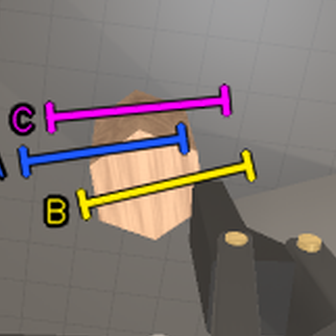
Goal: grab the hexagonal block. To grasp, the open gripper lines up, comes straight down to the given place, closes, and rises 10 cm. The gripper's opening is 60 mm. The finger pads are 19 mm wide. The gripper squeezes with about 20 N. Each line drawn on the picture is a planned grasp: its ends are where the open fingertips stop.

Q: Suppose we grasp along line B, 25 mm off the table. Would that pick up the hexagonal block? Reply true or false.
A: true
